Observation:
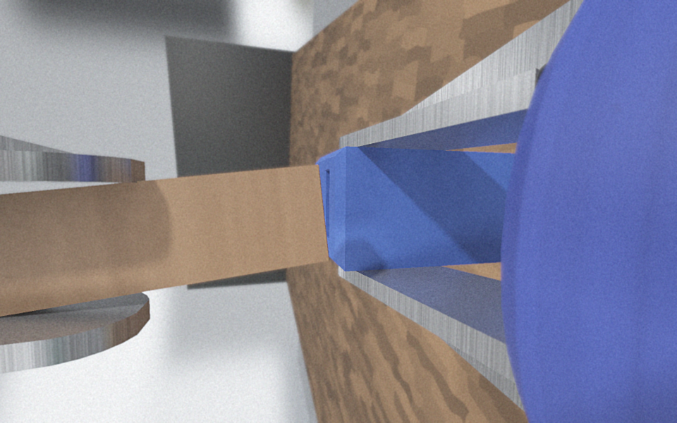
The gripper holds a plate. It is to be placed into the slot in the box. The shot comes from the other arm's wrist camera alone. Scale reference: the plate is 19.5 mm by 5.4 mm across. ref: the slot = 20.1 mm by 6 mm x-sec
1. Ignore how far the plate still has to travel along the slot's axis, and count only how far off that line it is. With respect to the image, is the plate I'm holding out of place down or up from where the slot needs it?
down
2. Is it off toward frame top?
No
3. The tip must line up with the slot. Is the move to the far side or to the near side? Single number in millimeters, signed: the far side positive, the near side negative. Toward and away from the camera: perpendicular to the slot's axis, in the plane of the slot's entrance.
29
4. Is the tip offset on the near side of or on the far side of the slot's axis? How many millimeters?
near side, 29 mm
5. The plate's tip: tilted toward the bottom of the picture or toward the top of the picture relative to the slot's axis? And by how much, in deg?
up, 7°
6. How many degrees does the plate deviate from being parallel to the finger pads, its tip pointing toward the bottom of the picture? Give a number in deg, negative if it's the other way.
-7
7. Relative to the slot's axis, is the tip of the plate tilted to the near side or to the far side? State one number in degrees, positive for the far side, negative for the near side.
0
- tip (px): (321, 212)
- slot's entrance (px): (326, 204)
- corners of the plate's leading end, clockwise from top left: (314, 166), (319, 164), (329, 260), (324, 255)
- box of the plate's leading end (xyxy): [314, 164, 329, 260]
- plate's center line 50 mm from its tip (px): (35, 249)
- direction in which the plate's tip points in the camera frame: [0.96, -0.13, 0.24]
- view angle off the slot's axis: 78°
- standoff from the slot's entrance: 7 mm
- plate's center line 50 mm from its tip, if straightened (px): (32, 215)
